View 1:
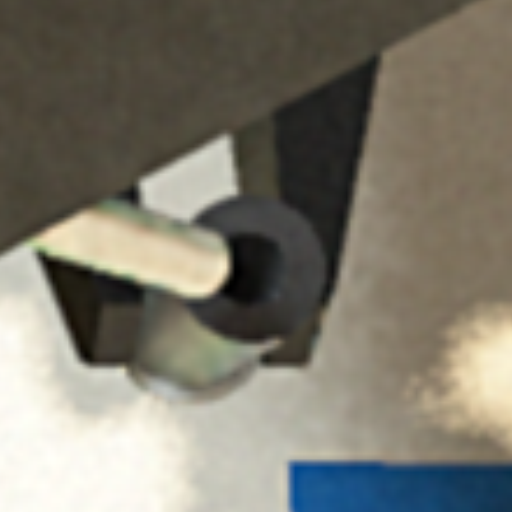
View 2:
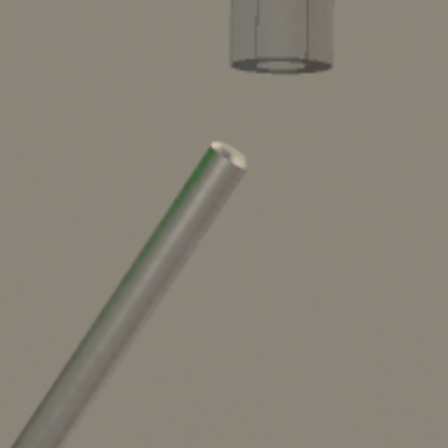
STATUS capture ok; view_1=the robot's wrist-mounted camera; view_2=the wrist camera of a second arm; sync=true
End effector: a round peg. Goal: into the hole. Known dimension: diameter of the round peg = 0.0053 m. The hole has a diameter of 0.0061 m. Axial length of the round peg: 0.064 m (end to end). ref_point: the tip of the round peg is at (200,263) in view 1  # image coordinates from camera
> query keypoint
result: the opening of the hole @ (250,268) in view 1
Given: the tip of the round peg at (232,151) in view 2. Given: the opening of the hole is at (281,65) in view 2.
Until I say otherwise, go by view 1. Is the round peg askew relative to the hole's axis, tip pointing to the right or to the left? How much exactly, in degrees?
Right, 33 degrees

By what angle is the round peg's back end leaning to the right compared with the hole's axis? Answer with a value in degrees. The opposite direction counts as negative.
-33

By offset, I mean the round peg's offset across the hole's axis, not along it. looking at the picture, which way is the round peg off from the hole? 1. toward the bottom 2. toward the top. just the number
1

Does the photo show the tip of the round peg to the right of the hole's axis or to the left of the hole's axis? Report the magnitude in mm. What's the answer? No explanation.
Left, 5.5 mm
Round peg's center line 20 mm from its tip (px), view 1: (82,224)
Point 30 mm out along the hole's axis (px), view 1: (322,205)
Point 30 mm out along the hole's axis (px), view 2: (276,322)
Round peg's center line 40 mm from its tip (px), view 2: (43,438)
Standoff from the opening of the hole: 10.4 mm
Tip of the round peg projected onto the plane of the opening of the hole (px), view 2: (234,63)
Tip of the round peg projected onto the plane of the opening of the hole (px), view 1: (181,282)
